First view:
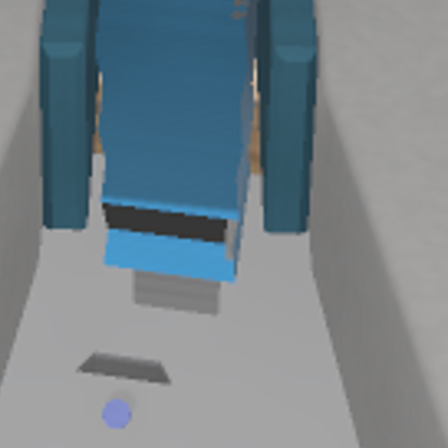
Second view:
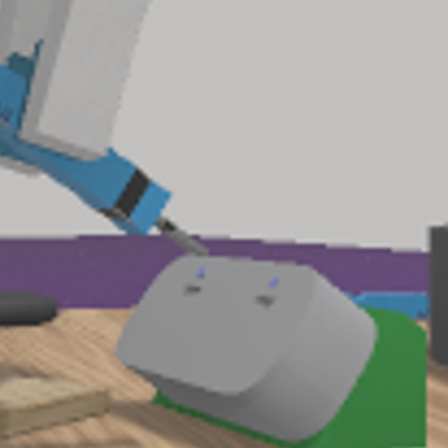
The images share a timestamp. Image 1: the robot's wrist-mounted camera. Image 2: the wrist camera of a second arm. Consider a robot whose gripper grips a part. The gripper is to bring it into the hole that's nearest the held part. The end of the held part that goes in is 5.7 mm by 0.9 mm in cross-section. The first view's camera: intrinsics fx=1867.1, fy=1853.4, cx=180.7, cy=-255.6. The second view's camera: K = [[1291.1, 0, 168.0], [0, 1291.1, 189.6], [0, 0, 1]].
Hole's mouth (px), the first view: (125, 367)
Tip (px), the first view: (177, 303)
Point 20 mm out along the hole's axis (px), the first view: (121, 231)
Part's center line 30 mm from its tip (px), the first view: (181, 43)
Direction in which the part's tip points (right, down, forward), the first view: [-0.01, 0.70, 0.71]
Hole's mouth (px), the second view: (263, 300)
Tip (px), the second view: (200, 253)
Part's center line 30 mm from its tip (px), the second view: (58, 145)
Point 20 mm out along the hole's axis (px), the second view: (174, 229)
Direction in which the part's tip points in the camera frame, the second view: [0.74, 0.57, 0.36]
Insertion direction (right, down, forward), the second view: [0.73, 0.59, 0.35]
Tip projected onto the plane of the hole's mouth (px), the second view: (253, 296)
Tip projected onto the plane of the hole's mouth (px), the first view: (175, 382)
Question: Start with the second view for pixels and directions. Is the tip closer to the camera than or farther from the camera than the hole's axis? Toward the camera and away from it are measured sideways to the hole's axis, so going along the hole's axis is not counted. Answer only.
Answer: Farther
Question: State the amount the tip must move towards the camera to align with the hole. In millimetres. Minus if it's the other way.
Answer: 3.8
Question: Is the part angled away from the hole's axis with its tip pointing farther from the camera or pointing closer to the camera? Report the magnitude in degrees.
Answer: Farther, 1 degree
